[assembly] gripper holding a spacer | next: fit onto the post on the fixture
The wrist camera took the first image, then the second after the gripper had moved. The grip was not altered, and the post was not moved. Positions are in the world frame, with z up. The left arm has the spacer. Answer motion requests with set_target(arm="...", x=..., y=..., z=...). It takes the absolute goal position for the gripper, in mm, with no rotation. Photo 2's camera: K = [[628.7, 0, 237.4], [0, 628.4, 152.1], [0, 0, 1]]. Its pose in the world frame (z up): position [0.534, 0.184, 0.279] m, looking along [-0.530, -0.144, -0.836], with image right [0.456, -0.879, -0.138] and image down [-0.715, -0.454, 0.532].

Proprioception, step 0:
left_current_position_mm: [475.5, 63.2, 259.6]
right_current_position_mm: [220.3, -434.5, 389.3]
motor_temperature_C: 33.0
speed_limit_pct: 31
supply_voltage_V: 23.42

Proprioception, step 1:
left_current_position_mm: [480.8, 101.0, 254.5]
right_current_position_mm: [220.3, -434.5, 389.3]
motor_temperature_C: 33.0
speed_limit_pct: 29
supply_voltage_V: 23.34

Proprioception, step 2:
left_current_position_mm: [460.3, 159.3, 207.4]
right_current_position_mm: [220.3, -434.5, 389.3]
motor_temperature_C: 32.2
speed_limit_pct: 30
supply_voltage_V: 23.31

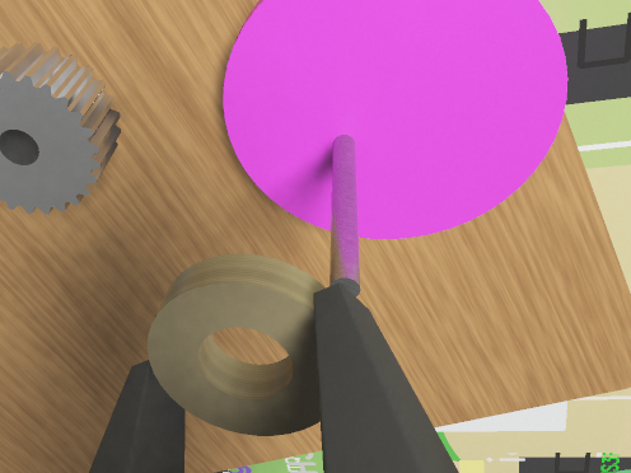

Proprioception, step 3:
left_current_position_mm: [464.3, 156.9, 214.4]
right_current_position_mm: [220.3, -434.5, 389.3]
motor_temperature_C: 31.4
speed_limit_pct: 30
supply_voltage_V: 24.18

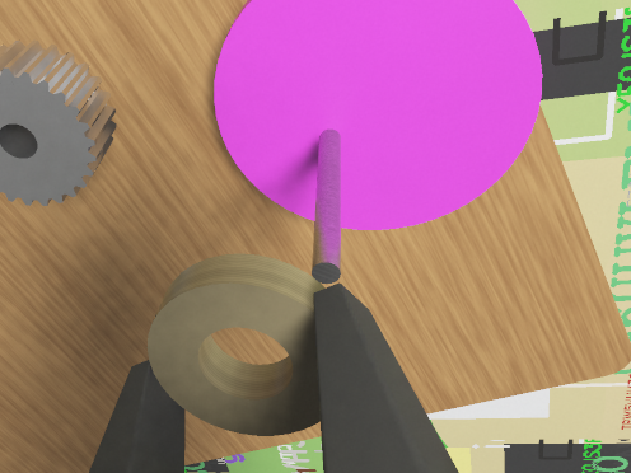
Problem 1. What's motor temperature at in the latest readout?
31.4 C
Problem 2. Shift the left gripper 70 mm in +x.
set_target(arm="left", x=534.3, y=156.9, z=214.4)
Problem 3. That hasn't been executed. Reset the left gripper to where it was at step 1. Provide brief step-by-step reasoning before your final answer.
Now at [464.3, 156.9, 214.4]
Move by [16.5, -55.9, 40.1]
x: 464.3 + 16.5 = 480.8
y: 156.9 - 55.9 = 101.0
z: 214.4 + 40.1 = 254.5
=> set_target(arm="left", x=480.8, y=101.0, z=254.5)
